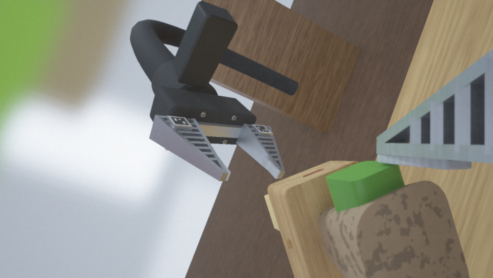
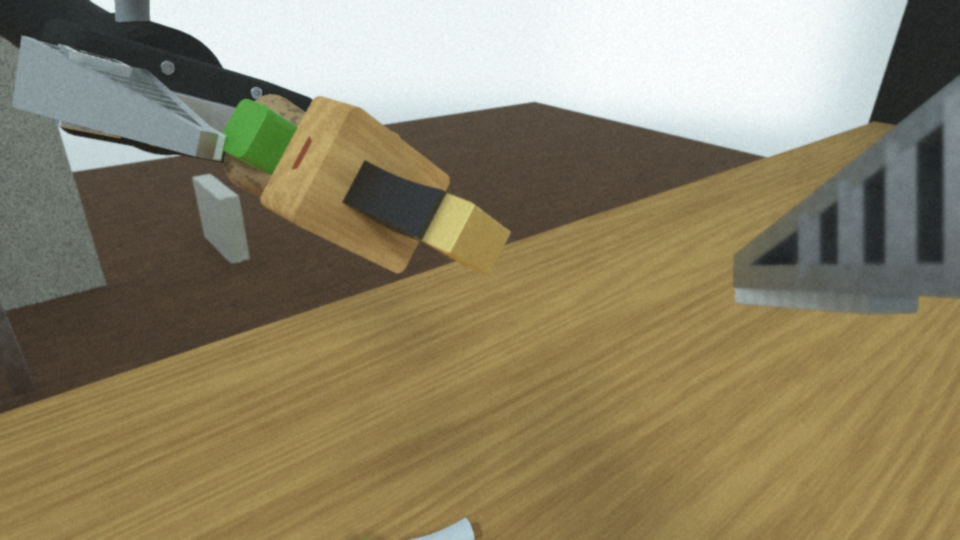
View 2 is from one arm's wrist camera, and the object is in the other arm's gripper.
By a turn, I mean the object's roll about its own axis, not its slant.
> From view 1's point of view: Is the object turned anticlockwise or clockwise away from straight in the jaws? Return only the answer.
Anticlockwise
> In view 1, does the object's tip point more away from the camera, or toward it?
Away
